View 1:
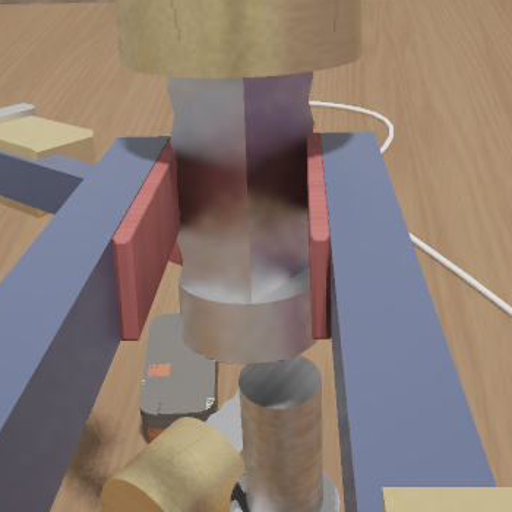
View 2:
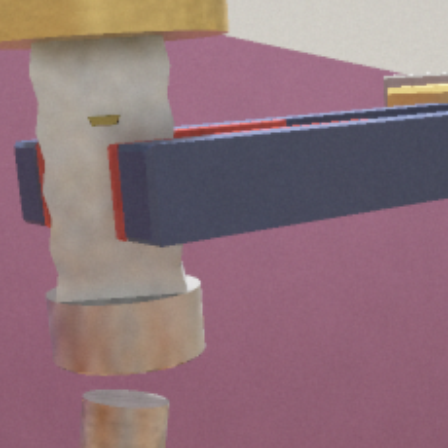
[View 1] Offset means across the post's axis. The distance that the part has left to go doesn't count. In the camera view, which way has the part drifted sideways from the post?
To the left
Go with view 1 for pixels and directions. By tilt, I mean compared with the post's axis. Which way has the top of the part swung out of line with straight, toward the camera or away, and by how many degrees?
Away from the camera, 11.4°
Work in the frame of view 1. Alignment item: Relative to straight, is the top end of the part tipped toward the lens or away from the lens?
The top end is tipped 11.4° away from the lens.
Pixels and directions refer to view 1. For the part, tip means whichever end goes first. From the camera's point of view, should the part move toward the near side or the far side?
Toward the near side.
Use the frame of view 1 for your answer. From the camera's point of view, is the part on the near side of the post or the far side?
The far side.
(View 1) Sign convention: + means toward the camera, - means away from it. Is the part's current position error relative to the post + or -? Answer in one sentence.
The error is -.
